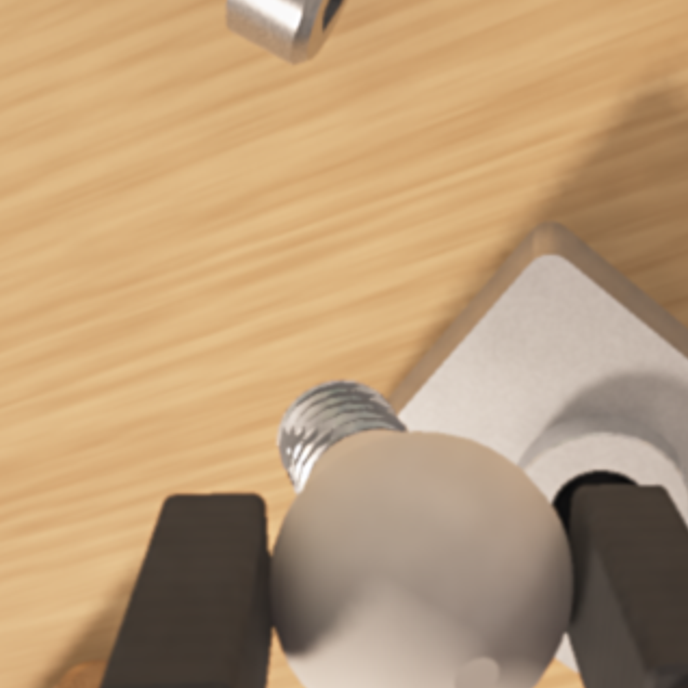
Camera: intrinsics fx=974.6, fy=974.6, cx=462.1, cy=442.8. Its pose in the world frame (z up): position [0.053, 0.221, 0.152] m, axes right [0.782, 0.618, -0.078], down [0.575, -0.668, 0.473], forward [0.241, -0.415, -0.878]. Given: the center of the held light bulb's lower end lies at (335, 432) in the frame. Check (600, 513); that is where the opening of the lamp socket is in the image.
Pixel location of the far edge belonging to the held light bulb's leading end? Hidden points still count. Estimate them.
(335, 484)
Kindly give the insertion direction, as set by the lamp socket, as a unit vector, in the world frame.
[0.00, 0.00, -1.00]
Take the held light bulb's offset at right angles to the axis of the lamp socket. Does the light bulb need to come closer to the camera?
No.
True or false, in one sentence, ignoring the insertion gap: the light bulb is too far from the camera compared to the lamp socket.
False, it is not too far from the camera.
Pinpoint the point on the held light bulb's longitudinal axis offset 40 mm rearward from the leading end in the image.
(461, 650)
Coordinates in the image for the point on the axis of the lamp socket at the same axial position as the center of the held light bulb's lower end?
(612, 648)
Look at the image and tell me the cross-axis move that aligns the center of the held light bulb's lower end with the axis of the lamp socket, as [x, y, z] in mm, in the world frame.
[44.1, -2.3, 0.0]
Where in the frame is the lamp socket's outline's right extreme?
(650, 519)
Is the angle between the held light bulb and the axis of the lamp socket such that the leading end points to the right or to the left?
Left
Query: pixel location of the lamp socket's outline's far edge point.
(593, 554)
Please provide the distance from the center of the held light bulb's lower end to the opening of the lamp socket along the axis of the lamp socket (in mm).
31.5 mm
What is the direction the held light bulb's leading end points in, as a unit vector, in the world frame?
[-0.34, -0.27, -0.90]
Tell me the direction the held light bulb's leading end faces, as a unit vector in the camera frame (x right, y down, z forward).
[-0.36, -0.44, 0.82]
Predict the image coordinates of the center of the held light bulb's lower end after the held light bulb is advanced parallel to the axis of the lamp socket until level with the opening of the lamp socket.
(378, 329)
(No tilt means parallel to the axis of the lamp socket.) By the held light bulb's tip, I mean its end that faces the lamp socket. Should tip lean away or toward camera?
toward
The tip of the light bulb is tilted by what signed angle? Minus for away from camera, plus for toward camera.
-2.2°
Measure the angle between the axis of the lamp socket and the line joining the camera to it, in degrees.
32.4°
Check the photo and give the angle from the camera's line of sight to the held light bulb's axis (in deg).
29.9°
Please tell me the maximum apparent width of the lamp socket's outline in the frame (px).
102 px
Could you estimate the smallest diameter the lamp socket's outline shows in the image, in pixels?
85 px
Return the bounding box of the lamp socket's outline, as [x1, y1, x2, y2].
[549, 469, 651, 555]
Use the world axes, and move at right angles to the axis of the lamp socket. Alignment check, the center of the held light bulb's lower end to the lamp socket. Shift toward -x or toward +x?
+x
